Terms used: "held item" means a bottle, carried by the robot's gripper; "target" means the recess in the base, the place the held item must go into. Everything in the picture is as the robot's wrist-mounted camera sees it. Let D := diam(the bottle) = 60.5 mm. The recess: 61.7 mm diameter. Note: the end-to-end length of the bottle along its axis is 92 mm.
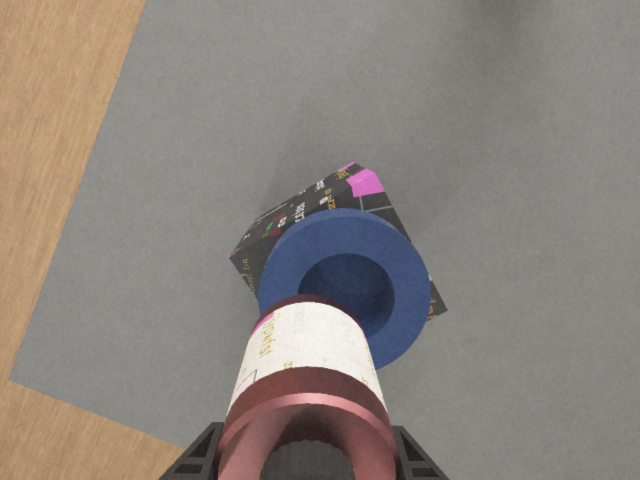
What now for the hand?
Move the bottle 24 mm right and 5 mm to the near side. Then slide it straight in.

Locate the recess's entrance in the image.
[345, 300]

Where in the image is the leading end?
[307, 346]

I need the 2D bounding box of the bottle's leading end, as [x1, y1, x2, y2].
[253, 296, 361, 392]

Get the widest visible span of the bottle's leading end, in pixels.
108 px

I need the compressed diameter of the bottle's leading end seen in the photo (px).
96 px

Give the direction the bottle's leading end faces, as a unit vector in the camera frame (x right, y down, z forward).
[-0.03, -0.26, 0.97]

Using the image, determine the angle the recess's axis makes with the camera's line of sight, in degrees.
24.6°

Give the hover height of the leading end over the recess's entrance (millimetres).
42 mm

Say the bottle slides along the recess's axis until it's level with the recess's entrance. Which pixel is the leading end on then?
[308, 311]
